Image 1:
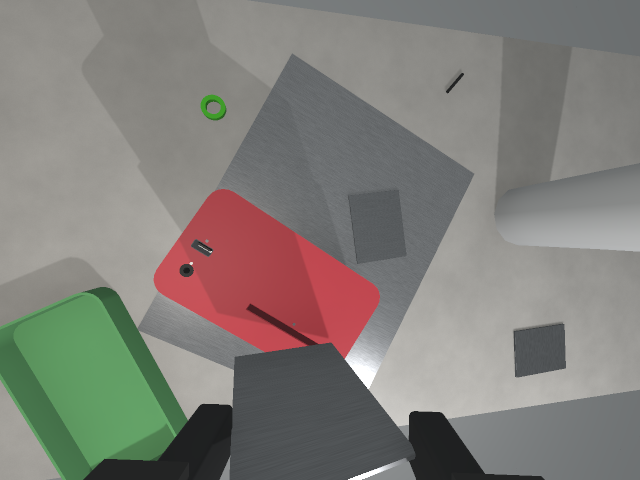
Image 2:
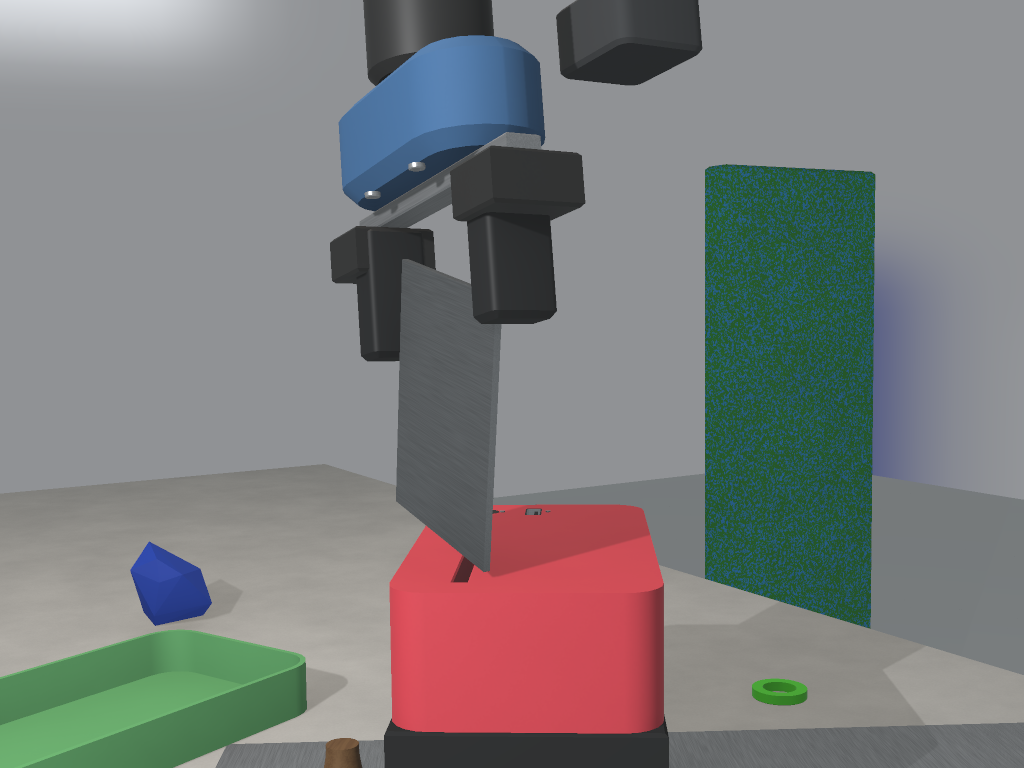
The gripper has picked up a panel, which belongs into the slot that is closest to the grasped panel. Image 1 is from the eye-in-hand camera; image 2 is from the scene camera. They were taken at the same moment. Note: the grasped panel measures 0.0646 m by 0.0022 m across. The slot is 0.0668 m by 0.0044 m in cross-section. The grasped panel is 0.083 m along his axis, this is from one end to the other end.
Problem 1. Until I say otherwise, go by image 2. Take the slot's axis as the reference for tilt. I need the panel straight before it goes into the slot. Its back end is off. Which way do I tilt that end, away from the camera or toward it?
Away from the camera.
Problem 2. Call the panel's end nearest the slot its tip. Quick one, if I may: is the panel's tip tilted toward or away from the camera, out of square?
Away
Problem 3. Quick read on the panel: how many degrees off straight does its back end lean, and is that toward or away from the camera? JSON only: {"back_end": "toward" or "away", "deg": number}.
{"back_end": "toward", "deg": 10}
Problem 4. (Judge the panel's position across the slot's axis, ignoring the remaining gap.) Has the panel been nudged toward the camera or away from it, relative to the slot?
Toward it
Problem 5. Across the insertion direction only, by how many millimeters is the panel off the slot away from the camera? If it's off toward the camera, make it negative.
-2.3 mm
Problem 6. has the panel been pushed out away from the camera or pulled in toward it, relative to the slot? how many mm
pulled in toward the camera, 2.3 mm
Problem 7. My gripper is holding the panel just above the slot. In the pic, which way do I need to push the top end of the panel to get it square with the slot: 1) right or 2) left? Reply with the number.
2
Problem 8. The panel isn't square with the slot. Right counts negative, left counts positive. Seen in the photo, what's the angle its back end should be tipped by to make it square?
3°
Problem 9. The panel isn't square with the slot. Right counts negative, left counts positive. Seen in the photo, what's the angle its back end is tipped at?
-3°
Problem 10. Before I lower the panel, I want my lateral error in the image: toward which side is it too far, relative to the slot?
The left.
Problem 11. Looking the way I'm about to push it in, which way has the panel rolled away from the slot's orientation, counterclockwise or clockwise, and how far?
Counterclockwise, 32°.
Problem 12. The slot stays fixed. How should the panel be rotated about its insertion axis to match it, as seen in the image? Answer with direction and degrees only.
clockwise 32 degrees
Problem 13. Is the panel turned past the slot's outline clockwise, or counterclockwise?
counterclockwise
